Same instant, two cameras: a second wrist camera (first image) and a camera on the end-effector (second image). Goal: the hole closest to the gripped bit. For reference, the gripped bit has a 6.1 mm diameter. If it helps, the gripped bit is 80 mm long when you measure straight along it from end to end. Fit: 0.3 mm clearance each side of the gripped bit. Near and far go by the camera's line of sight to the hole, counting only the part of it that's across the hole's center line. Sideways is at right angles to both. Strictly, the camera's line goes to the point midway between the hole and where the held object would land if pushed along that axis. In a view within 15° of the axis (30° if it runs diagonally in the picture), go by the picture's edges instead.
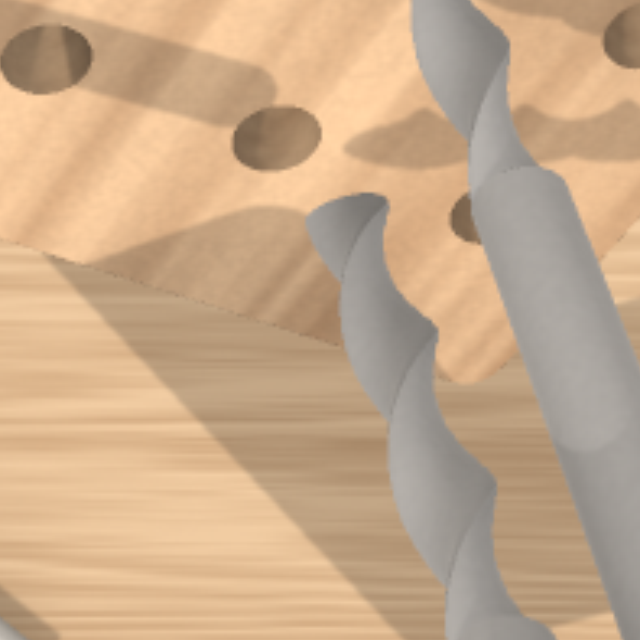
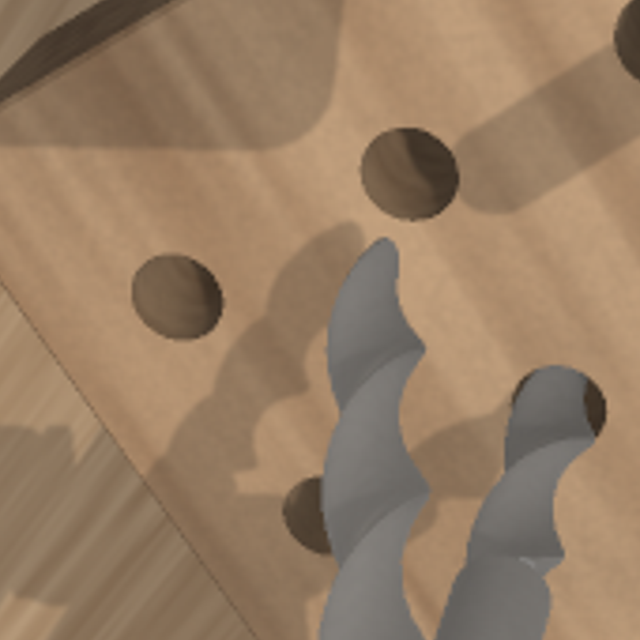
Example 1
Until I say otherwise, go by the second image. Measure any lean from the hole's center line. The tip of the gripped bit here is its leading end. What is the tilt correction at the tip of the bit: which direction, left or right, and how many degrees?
Right, 12.5°
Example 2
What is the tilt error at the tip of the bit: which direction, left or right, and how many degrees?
Left, 12.5°
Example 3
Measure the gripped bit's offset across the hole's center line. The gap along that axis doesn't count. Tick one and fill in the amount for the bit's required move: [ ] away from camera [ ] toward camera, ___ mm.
Toward camera, 3.2 mm
